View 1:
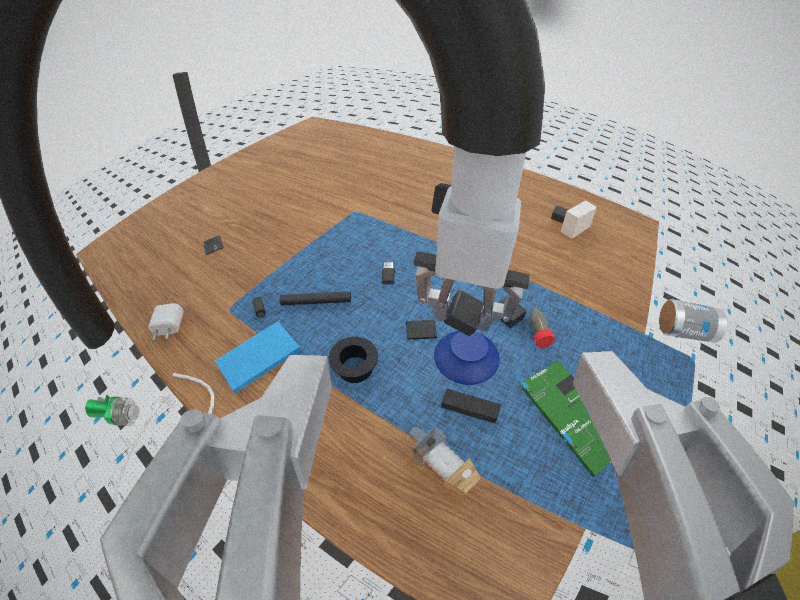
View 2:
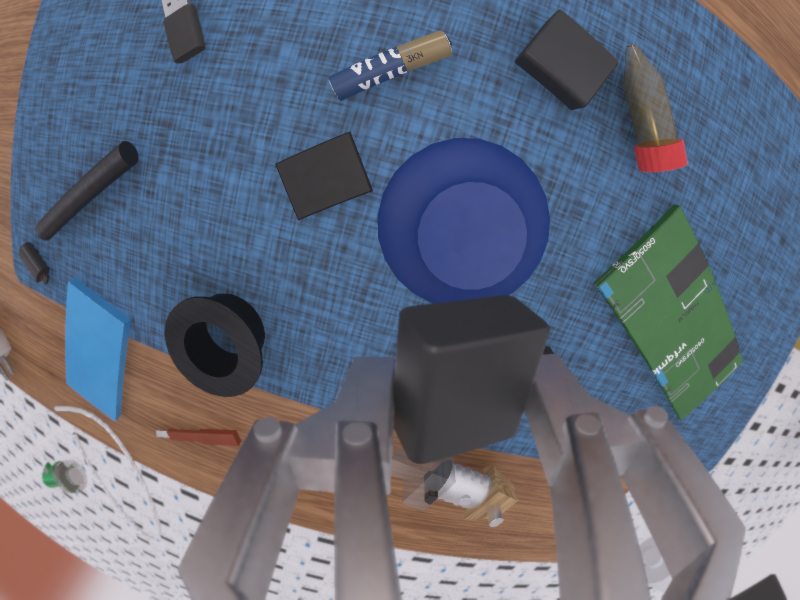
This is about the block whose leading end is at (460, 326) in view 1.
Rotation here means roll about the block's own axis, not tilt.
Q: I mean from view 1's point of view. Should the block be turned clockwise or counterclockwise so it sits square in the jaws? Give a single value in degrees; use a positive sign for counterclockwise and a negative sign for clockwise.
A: 20.9
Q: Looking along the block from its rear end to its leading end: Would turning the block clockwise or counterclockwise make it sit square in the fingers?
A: Clockwise
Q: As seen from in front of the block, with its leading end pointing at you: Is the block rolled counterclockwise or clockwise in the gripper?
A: Clockwise
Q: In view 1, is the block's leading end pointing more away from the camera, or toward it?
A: Toward
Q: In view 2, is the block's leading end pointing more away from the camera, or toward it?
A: Away
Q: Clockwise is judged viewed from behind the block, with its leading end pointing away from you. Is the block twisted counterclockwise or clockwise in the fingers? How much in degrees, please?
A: Counterclockwise, 20.9 degrees
